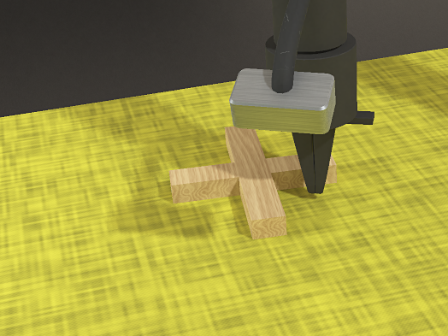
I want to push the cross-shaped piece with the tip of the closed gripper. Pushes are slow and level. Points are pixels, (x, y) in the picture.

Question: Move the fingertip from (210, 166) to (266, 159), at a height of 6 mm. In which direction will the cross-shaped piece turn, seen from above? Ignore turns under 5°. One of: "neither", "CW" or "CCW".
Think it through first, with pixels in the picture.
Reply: In the picture, it goes mostly right.
The center of mass is at (253, 176).
The push's line passes above the center of mass.
Pushing right, above the center of mass, turns it clockwise.
Answer: CW
